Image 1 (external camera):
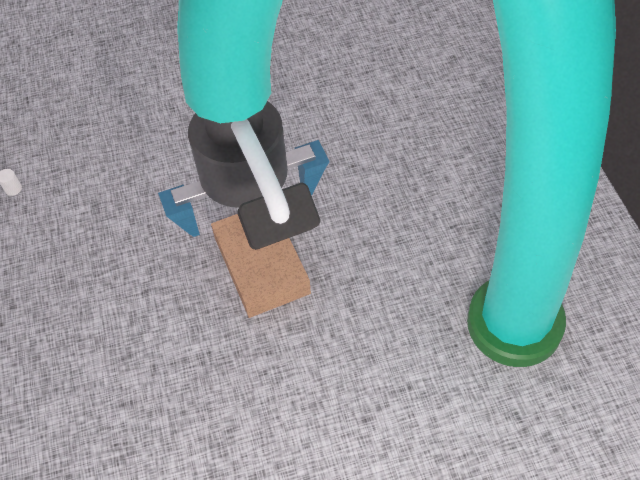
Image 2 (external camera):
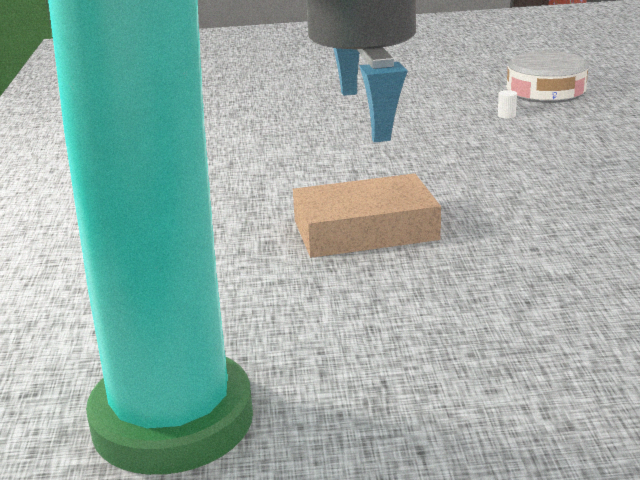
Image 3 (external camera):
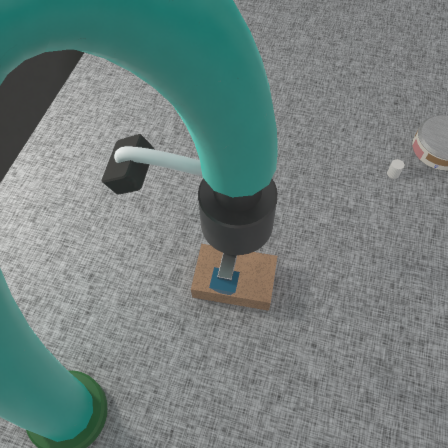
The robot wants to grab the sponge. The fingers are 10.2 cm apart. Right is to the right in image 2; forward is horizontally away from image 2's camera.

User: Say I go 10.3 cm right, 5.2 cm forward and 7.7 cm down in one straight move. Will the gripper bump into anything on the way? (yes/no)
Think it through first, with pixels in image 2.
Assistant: Path of the gripper's tip: (364, 115) to (487, 177)
Height above the table: 9.4 cm to 1.7 cm
Nothing is in the way.
Answer: no
